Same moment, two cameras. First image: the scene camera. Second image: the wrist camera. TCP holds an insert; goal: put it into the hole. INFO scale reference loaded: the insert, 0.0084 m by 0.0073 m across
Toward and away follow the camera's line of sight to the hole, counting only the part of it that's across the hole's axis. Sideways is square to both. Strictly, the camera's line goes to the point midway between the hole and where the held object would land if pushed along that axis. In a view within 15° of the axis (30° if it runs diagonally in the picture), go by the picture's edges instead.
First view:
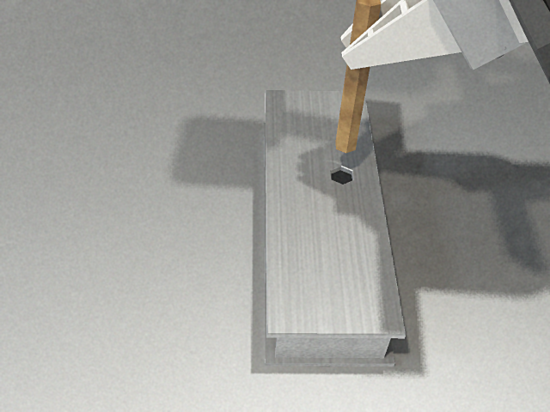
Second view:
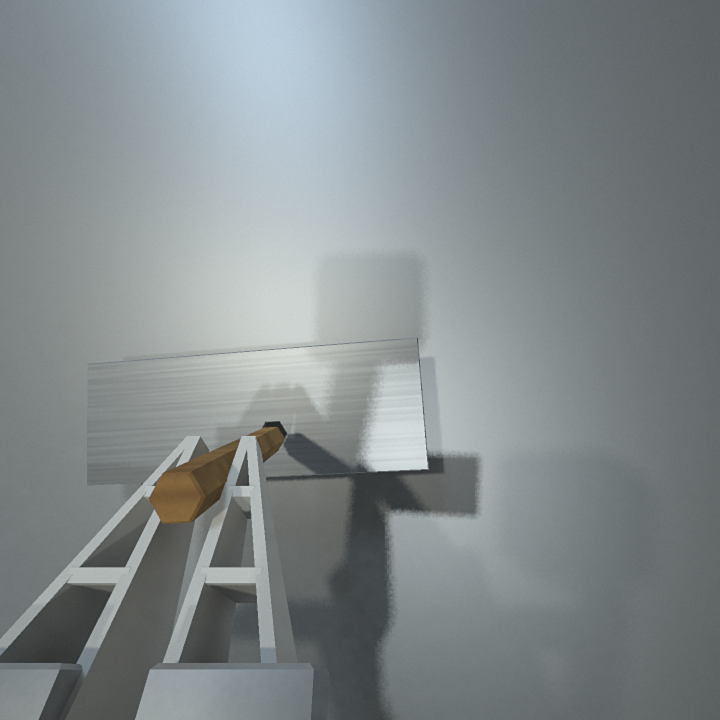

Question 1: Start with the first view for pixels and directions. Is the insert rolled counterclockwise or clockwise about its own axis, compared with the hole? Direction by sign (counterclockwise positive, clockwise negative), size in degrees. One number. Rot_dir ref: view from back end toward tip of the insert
-1
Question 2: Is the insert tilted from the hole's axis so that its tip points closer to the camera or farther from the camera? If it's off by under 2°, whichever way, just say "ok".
closer
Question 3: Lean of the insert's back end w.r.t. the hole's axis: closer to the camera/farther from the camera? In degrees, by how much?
6° farther
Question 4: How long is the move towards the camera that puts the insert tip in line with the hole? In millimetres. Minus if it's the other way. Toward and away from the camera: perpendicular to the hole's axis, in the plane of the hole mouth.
+3
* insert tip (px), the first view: (345, 147)
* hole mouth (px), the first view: (342, 175)
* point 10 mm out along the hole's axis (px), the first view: (345, 156)
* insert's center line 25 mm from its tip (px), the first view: (354, 90)
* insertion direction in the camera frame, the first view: [-0.03, 0.65, 0.76]
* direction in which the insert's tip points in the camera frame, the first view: [-0.04, 0.72, 0.69]
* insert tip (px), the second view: (271, 438)
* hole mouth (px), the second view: (273, 434)
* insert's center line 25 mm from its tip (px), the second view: (246, 454)
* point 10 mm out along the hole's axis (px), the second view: (262, 438)
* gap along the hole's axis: 12 mm
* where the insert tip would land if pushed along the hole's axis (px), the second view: (282, 434)
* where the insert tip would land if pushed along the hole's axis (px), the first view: (341, 168)
